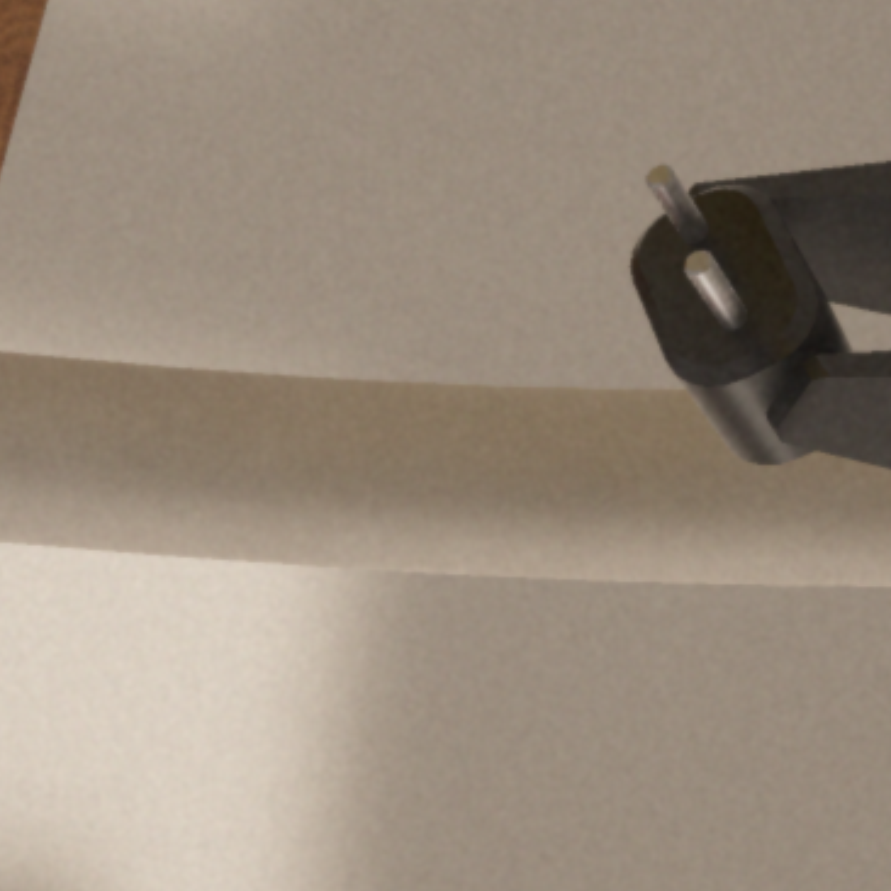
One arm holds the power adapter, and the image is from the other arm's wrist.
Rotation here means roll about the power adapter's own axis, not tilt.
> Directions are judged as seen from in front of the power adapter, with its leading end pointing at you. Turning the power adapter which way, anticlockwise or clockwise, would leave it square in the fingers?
Anticlockwise
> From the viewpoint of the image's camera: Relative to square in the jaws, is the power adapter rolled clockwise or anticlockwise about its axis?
Clockwise
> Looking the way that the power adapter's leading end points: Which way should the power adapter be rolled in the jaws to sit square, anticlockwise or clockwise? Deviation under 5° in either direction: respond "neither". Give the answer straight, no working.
Clockwise
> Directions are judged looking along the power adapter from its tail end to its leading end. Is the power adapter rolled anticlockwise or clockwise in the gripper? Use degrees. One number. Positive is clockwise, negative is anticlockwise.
-7
